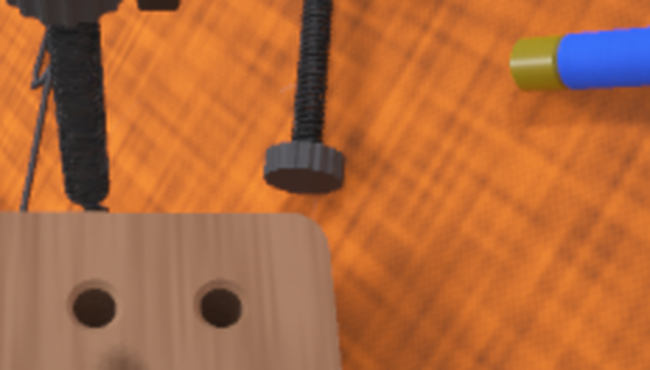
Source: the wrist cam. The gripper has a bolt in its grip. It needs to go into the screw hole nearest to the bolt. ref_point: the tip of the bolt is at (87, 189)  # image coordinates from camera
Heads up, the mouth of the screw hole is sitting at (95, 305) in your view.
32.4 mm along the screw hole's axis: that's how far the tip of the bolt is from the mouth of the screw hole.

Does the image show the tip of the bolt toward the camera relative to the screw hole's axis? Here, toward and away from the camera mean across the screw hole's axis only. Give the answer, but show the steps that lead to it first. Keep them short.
Tip at (87, 189), screw hole at (95, 305)
Gap along the axis ≈ 32.4 mm
Pushed straight in, it lands at (83, 293)
Its miss has a component of 11.9 px away from the camera
Scale that way ≈ 6.11 px/mm
Offset = 11.9 / 6.11 = 1.9 mm
Answer: No
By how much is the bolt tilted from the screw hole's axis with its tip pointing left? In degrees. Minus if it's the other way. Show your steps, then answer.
Tip at (87, 189)
30 mm back along its center line: (73, 35)
If it were straight, that would be at (92, 53)
The difference has a component of 20.1 px left
At about 9.34 px/mm, that's 20.1 / 9.34 = 2.2 mm
Its rear end leans asin(2.2 / 30) = 4° that way, so its tip points right
Answer: -4
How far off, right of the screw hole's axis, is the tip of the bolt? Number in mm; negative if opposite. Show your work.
Tip at (87, 189), screw hole at (95, 305)
Gap along the axis ≈ 32.4 mm
Pushed straight in, it lands at (83, 293)
Its miss has a component of 12.4 px left
Scale that way ≈ 6.7 px/mm
Offset = 12.4 / 6.7 = 1.9 mm
Answer: -1.9
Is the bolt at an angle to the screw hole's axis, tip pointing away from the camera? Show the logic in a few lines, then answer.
If it were straight, the bolt would be seen about 29° from end-on
It's seen about 34° from end-on
Its rear end leans 34 - 29 = 5° away from the camera, so its tip points toward the camera
Answer: No
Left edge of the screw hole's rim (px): (73, 304)
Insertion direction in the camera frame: [-0.01, 0.53, 0.84]
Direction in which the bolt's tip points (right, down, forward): [0.06, 0.60, 0.80]
